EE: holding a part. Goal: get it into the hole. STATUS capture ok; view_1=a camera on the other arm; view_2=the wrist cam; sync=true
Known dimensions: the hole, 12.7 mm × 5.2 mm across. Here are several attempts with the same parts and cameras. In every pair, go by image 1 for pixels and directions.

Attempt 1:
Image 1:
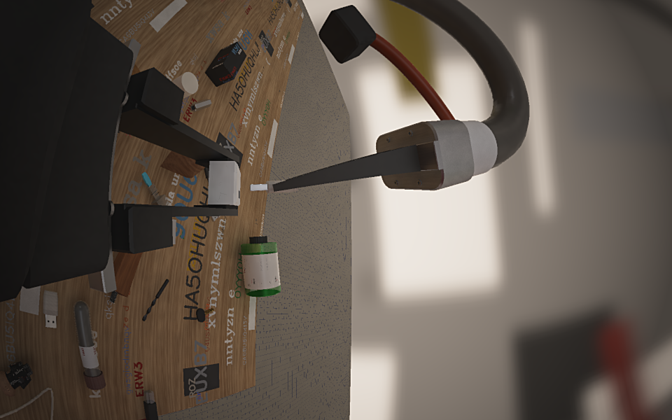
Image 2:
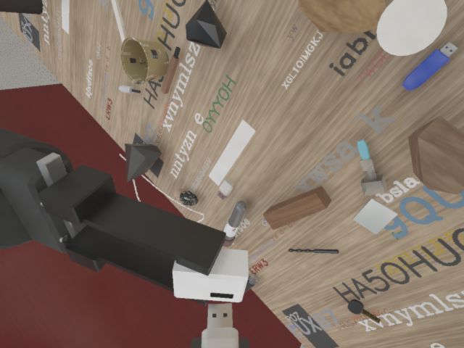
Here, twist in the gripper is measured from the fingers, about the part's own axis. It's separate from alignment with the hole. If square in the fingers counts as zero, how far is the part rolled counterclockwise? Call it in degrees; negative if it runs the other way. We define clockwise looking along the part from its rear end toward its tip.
0
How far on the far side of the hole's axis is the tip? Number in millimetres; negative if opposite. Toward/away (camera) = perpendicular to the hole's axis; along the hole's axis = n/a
-0.3
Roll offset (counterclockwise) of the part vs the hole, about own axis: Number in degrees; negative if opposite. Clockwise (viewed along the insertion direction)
6
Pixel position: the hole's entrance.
x=239, y=194
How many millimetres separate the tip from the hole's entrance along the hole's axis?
7.5 mm

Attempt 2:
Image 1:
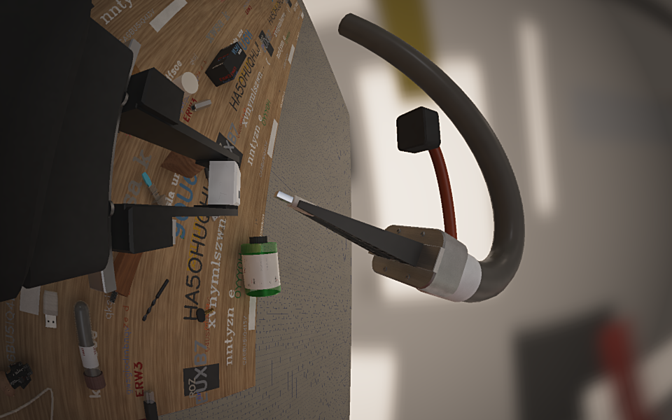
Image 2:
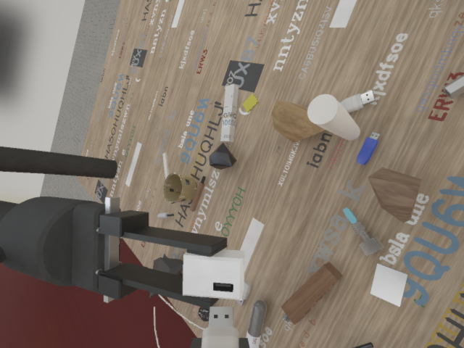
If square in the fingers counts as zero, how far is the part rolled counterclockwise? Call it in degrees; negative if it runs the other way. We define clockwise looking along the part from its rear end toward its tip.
0
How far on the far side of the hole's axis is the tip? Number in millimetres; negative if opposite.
3.4
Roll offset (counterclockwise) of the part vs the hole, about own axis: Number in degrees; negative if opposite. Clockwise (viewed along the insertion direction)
0
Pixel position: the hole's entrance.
x=239, y=194
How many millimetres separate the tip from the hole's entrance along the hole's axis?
26.3 mm

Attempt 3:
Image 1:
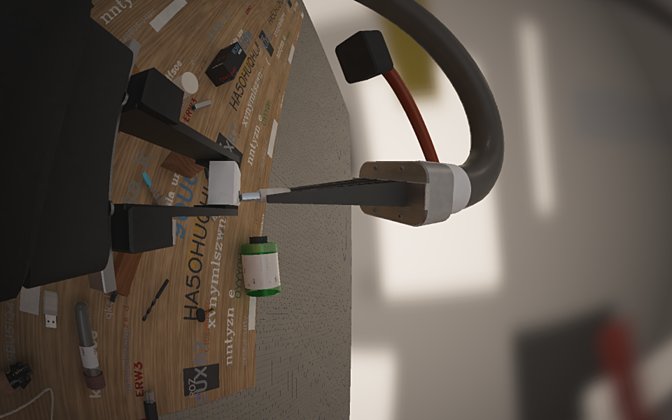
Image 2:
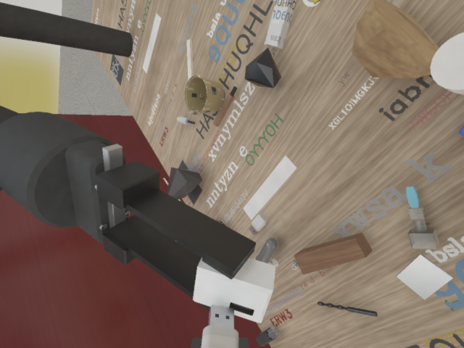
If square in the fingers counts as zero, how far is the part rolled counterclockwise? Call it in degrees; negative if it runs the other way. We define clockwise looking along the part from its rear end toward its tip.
-14
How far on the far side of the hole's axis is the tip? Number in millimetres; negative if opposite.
-9.8
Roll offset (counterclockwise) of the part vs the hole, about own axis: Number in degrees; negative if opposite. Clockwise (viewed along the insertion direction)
-4
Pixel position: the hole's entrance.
x=239, y=194
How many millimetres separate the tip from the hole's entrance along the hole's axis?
1.6 mm

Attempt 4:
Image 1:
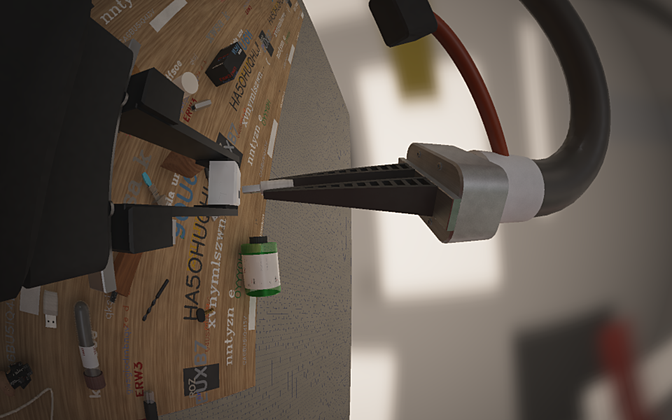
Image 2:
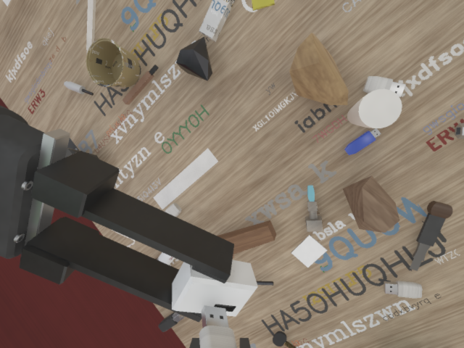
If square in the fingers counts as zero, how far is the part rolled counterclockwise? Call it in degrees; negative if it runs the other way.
-25
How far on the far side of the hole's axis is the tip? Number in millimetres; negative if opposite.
-7.7
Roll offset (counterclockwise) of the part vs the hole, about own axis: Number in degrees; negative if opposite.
0
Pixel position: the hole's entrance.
x=239, y=194
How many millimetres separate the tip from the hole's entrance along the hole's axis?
3.1 mm
